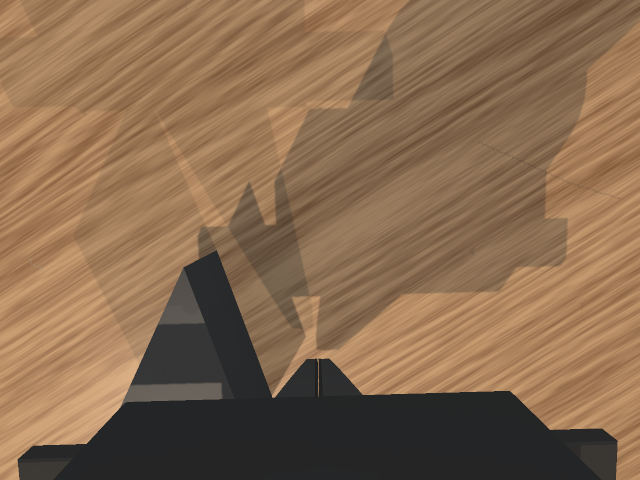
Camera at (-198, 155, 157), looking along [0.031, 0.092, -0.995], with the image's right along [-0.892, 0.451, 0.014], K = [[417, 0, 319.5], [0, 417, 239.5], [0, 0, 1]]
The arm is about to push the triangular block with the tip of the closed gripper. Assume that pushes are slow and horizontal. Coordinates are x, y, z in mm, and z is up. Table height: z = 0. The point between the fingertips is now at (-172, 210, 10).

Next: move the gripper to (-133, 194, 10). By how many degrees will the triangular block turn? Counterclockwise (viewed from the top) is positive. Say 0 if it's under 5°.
-45
